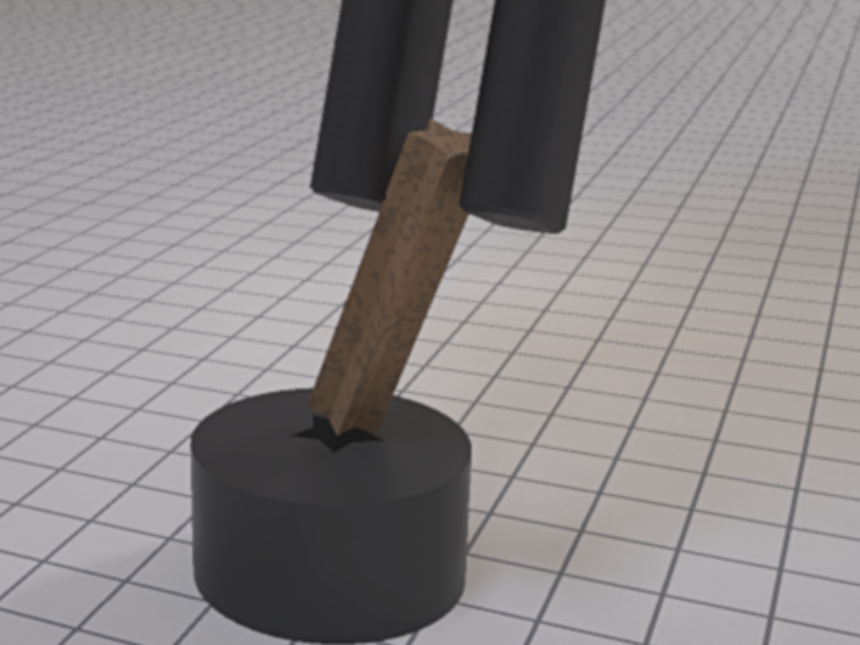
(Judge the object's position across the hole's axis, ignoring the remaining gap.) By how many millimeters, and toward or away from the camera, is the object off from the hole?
2.1 mm away from the camera.
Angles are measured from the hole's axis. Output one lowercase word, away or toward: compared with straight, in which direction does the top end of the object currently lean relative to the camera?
toward
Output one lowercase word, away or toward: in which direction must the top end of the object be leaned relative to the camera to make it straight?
away
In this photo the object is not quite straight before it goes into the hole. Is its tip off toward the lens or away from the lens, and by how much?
Away from the lens, 14°
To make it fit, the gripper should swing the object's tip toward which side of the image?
Right
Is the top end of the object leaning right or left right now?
Right
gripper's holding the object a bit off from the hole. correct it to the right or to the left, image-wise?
to the left
